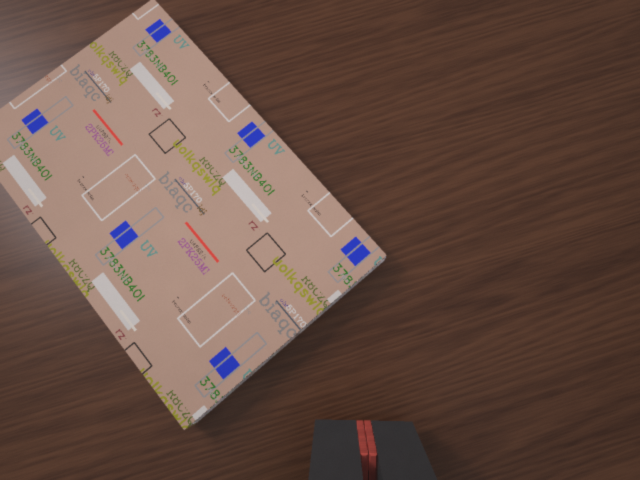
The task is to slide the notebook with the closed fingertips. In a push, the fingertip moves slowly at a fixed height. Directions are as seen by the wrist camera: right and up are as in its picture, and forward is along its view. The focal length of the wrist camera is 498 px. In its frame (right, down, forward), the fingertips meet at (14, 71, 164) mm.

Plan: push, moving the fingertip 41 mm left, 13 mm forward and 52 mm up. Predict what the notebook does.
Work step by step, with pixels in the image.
The push goes from (363, 456) to (243, 295).
In the image, it goes mostly up.
The center of mass is at (172, 197).
The push's line passes through the center of mass.
Pushing up, through the center of mass, slides it with almost no turn.
Answer: It slides along with almost no turn.
